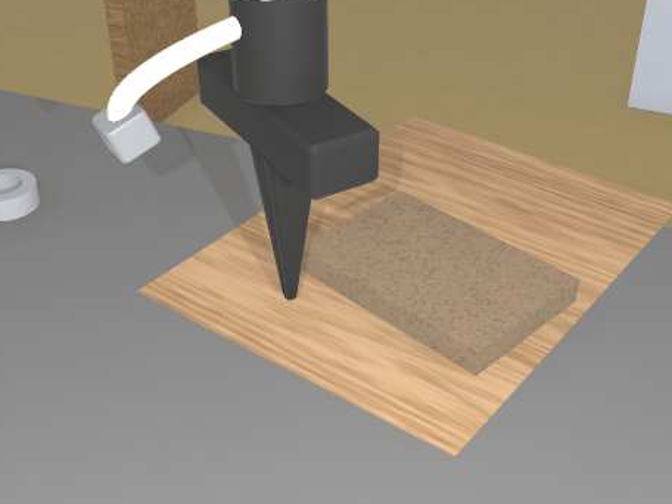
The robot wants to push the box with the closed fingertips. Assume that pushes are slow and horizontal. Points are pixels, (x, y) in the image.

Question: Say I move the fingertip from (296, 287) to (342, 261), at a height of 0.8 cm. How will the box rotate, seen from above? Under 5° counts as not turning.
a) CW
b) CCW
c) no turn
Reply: a

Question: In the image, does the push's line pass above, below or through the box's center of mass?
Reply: Above it

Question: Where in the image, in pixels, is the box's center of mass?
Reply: (434, 273)

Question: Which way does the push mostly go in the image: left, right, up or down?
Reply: right
